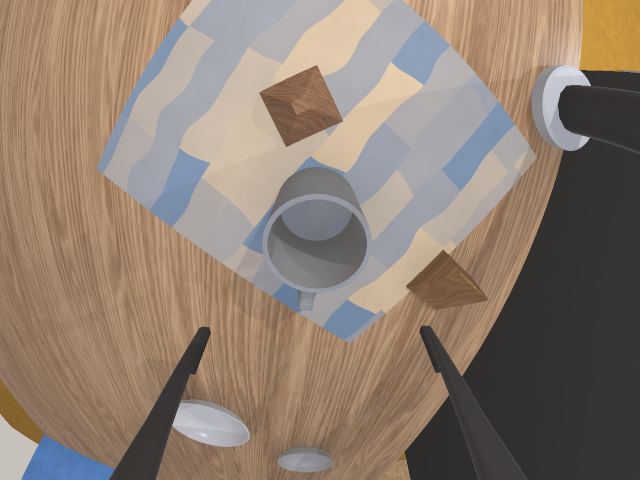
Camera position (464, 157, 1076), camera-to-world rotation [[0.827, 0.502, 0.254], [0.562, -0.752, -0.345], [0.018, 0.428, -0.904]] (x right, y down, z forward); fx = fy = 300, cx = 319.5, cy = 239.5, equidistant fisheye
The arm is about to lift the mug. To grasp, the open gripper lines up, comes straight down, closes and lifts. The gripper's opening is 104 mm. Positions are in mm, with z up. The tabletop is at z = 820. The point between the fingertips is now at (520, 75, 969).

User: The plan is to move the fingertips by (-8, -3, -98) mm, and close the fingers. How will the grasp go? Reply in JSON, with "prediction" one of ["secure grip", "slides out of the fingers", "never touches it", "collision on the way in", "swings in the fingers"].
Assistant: {"prediction": "secure grip"}

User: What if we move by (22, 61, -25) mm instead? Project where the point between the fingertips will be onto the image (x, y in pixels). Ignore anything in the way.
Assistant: (418, 237)

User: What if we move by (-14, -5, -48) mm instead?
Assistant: (291, 274)
